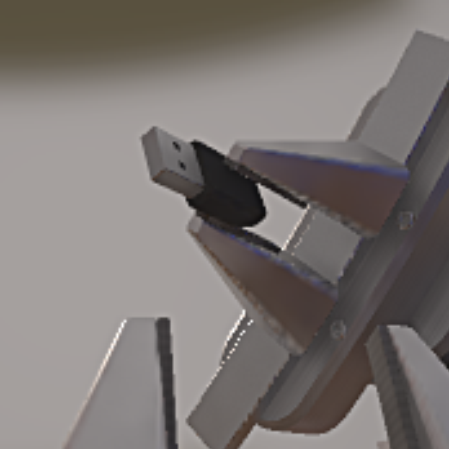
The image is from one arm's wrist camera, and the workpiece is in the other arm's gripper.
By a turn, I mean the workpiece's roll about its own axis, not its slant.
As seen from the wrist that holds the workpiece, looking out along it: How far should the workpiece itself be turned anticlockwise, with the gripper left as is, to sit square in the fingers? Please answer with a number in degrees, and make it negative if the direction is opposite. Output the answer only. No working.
-31
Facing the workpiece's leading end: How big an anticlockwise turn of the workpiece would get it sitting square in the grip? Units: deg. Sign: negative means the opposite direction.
31
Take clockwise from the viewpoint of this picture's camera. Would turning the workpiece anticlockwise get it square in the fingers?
Yes
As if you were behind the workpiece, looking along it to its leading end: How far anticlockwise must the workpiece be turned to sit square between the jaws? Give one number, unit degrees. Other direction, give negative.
-31
